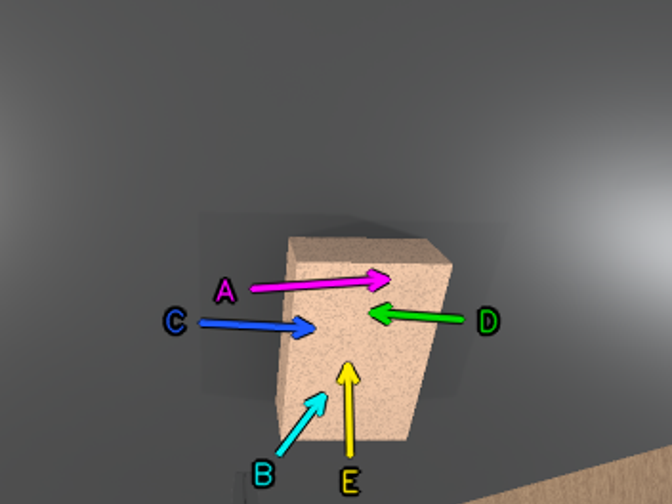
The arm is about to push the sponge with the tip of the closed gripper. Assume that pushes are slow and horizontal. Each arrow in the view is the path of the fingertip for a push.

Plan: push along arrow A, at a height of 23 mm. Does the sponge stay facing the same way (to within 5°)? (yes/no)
no
